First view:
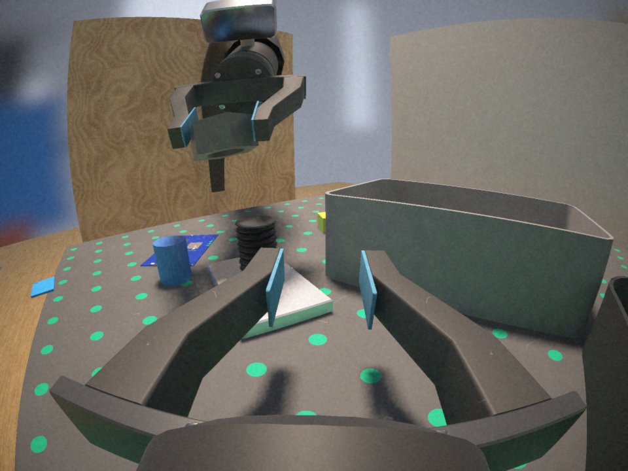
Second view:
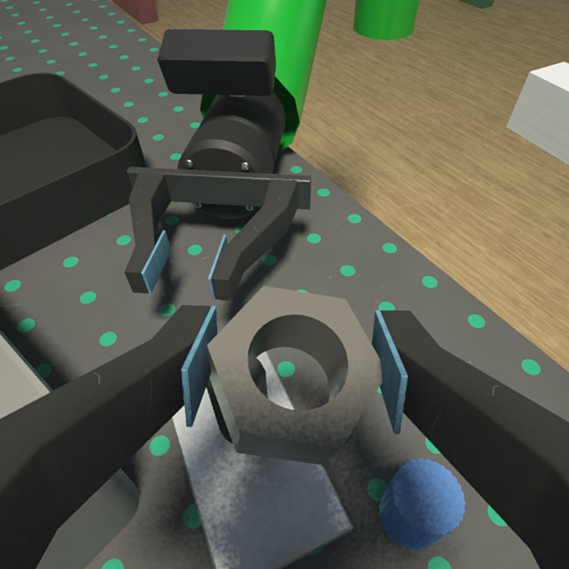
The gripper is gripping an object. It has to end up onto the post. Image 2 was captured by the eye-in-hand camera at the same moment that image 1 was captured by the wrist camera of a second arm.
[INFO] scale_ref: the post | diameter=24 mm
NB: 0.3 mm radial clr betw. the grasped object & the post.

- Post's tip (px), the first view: [255, 220]
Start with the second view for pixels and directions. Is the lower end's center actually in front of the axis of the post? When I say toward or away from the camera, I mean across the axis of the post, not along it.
Yes
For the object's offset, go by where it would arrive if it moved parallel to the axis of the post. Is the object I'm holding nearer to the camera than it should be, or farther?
It's nearer than it should be.
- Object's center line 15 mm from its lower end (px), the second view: [295, 367]
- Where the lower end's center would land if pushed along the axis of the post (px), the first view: [229, 212]
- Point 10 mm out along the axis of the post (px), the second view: [232, 363]
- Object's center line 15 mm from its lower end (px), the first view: [221, 130]
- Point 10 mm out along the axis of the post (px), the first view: [254, 202]
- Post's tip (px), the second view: [235, 376]
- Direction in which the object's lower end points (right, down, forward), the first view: [0.17, 0.97, 0.19]
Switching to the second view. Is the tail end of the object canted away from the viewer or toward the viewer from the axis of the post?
Toward
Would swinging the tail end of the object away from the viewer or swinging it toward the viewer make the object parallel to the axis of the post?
Away
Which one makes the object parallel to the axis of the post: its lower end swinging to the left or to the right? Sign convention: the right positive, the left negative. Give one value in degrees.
7
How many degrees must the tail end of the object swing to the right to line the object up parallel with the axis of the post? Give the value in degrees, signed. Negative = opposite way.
-7
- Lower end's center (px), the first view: [225, 153]
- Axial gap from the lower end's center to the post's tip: 38.1 mm
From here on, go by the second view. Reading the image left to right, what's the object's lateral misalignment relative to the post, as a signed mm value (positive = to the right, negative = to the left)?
+16.2 mm
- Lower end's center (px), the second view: [286, 387]
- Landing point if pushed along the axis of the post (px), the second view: [286, 437]
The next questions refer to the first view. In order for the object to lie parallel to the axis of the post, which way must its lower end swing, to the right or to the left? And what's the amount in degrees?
Left, 7 degrees
